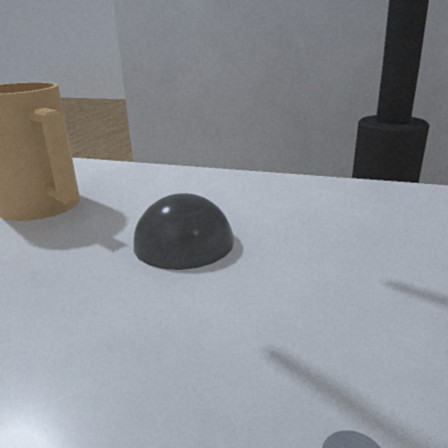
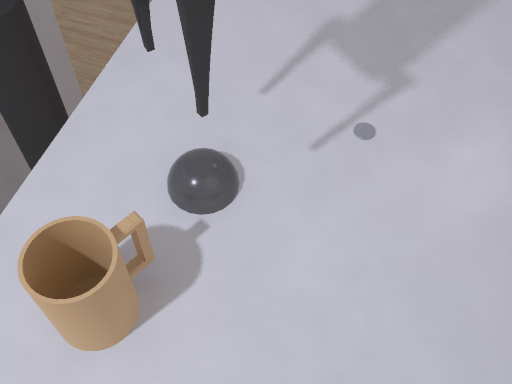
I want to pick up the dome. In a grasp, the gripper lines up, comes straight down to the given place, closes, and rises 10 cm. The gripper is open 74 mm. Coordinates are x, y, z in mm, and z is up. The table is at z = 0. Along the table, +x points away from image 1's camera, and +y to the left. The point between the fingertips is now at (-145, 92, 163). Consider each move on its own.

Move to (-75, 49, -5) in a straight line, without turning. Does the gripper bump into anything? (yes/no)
yes

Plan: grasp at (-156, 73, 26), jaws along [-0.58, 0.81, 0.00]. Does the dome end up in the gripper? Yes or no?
No

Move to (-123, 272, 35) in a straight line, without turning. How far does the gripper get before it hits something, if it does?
About 129 mm
